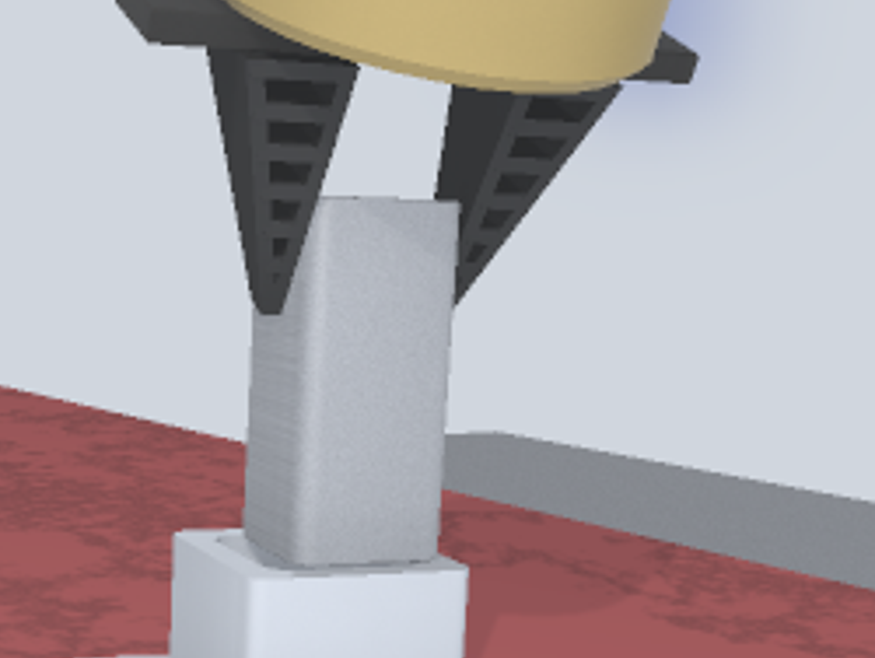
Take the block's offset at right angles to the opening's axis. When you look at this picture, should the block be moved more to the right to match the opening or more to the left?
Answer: left
